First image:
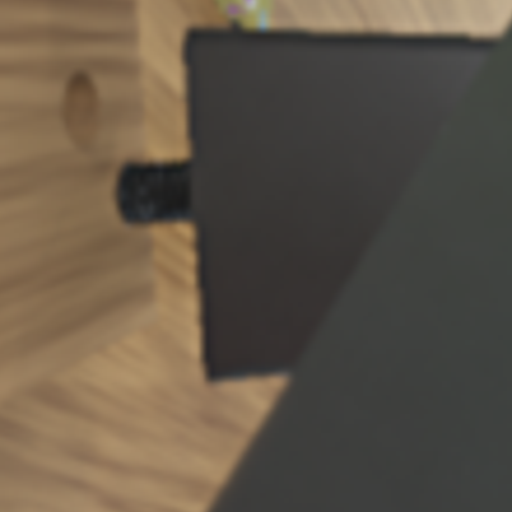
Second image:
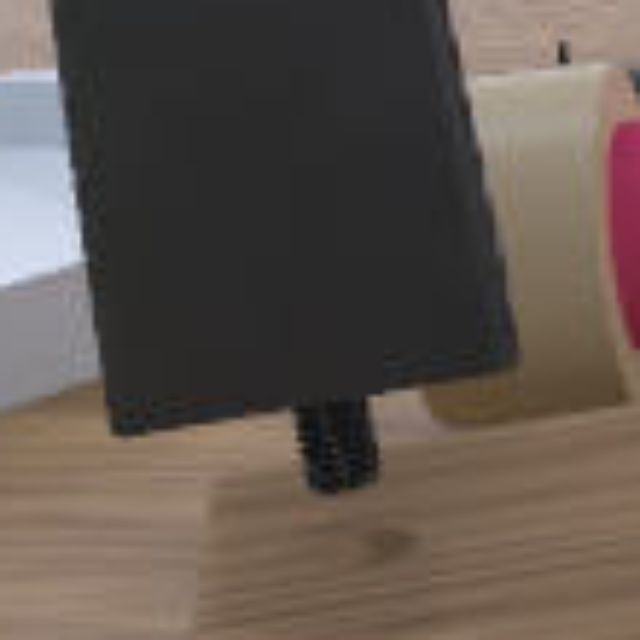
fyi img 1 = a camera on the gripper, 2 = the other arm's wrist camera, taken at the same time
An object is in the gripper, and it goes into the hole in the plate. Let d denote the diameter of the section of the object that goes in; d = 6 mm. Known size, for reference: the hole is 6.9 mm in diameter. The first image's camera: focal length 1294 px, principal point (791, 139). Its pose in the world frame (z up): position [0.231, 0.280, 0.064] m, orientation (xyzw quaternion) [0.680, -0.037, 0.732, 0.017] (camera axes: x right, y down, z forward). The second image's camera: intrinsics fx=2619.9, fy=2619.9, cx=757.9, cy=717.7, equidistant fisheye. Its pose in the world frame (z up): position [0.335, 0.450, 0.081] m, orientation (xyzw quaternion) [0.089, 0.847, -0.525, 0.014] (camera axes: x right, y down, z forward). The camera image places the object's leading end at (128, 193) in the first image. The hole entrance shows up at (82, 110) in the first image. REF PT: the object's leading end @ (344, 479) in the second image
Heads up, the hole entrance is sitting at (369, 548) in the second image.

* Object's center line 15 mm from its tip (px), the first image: (301, 187)
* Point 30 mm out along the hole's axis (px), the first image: (433, 100)
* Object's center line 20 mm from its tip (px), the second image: (296, 221)
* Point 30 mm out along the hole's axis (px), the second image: (295, 145)
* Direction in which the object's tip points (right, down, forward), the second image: [0.12, 0.89, 0.45]
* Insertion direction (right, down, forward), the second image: [0.12, 0.89, 0.45]
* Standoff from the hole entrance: 2.8 mm
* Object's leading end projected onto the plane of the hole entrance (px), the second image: (350, 513)
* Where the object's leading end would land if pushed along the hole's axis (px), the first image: (95, 194)
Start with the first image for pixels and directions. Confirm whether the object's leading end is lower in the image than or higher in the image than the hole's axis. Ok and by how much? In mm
7.4 mm lower
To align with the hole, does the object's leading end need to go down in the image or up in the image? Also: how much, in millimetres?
7.4 mm up
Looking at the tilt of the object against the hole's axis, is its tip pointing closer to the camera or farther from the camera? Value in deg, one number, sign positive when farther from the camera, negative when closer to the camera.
0
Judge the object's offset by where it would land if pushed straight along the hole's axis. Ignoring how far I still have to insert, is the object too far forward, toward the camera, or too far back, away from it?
It's too far back.
